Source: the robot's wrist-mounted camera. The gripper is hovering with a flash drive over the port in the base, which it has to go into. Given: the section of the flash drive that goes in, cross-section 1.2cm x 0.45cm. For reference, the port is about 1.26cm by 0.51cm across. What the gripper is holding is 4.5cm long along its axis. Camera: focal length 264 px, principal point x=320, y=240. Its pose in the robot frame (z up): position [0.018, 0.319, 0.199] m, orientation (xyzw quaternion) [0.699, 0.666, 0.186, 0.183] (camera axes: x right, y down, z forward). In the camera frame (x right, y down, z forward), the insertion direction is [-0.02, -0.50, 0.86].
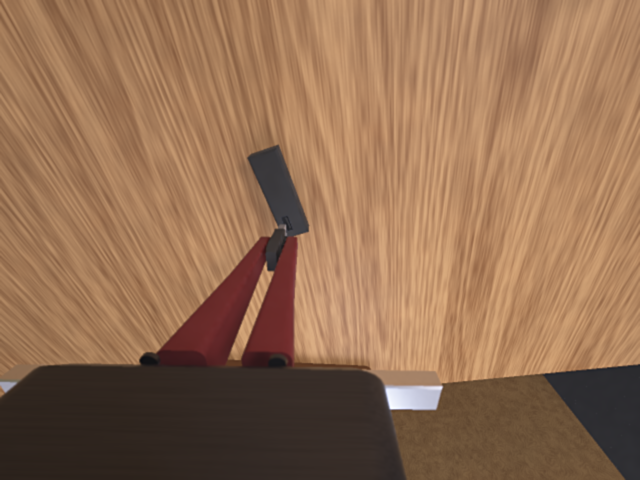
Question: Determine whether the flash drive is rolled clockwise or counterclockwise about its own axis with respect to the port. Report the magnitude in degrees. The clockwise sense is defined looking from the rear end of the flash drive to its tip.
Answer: 18° clockwise

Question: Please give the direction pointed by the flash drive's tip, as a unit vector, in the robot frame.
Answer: [0.12, 0.02, -0.99]

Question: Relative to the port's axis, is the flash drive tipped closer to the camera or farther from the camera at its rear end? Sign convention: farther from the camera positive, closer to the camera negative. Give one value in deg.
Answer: -6

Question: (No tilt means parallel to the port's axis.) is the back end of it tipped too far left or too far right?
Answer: left

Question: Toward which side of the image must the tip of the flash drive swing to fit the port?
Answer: Left

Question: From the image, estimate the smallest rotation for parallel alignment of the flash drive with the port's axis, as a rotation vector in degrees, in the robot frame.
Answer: [-1, 7, 0]

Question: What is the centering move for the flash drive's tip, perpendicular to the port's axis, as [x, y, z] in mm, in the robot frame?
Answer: [2.9, 0.8, 0.0]

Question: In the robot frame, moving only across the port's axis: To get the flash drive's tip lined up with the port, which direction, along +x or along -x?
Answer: +x
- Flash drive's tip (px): x=283, y=232
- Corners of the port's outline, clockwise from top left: x=281, y=217, x=287, y=215, x=293, y=229, x=287, y=231
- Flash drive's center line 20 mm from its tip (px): x=278, y=243
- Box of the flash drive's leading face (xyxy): [279, 224, 286, 239]
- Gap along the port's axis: 19.2 mm
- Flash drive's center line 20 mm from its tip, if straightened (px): x=279, y=246
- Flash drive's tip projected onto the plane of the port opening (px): x=285, y=220
